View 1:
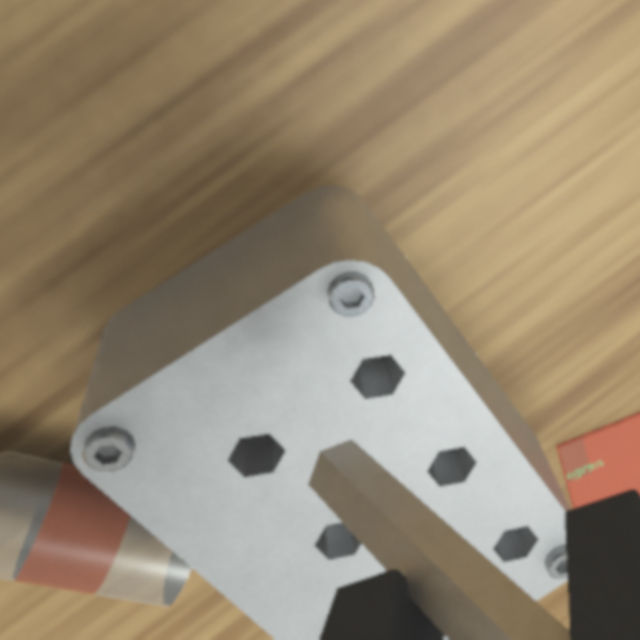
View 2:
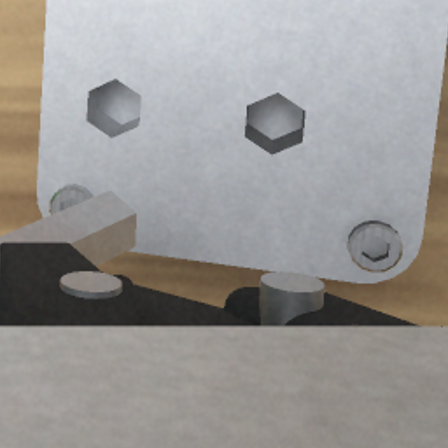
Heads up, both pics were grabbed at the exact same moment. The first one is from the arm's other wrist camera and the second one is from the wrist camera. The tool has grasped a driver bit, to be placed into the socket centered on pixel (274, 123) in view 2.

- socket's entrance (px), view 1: (256, 455)
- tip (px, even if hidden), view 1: (338, 470)
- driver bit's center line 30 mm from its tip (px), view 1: (469, 598)
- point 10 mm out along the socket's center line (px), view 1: (257, 502)
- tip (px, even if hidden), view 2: (111, 222)
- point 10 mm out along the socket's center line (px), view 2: (274, 139)
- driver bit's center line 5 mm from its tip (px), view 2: (88, 233)
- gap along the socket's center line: 24.9 mm
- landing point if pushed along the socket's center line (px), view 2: (140, 170)
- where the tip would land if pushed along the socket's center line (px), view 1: (322, 355)
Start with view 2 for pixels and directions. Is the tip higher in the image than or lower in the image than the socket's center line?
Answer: lower
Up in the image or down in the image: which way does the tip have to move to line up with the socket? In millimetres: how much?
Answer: up, 7.8 mm
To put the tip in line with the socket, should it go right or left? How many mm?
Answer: right, 17.1 mm
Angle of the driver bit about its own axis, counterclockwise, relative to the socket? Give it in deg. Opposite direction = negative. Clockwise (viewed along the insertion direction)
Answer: 2
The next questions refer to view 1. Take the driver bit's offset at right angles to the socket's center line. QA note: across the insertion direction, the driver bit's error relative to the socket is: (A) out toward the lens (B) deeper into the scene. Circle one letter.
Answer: A
